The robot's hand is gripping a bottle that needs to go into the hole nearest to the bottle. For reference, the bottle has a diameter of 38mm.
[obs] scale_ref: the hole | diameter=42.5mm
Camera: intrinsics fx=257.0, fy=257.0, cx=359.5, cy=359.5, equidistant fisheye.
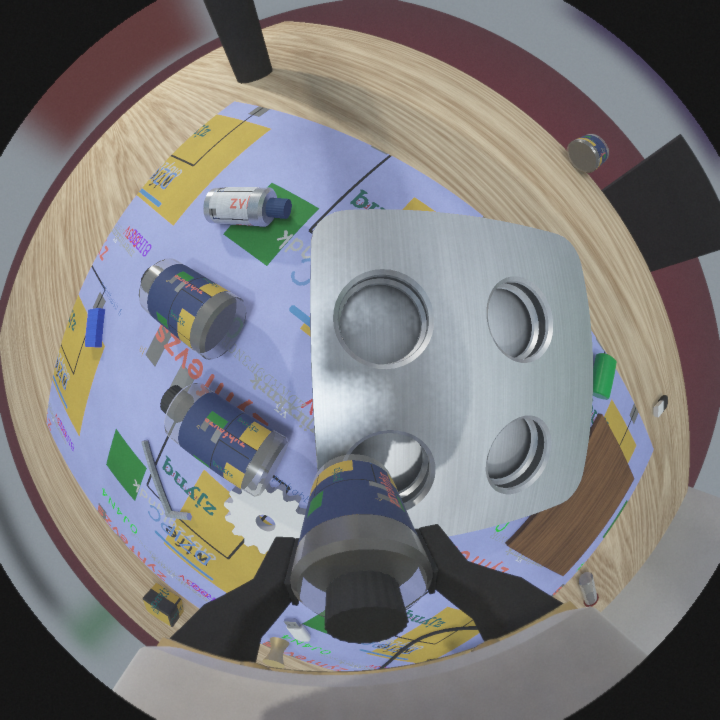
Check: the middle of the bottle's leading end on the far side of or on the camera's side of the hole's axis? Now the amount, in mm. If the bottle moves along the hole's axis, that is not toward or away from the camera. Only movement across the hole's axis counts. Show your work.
Leading end at (353, 489), hole at (388, 475)
Gap along the axis ≈ 2.5 mm
Pushed straight in, it lands at (353, 486)
Its miss has a component of 6.9 px away from the camera
Scale that way ≈ 1.81 px/mm
Offset = 6.9 / 1.81 = 3.8 mm
So: 3.8 mm to the far side

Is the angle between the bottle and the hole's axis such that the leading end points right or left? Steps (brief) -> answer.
Leading end at (353, 489)
50 mm back along its center line: (359, 560)
If it were straight, that would be at (350, 561)
The difference has a component of 9.0 px right
At about 3.33 px/mm, that's 9.0 / 3.33 = 2.7 mm
Its tail end leans asin(2.7 / 50) = 3° that way, so its leading end points left
So: Left
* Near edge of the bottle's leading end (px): (348, 457)
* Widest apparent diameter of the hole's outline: 88 px
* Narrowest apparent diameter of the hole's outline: 76 px
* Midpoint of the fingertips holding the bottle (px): (358, 547)
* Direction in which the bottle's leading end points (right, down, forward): [-0.06, 0.02, 1.00]
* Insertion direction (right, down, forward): [-0.01, 0.01, 1.00]
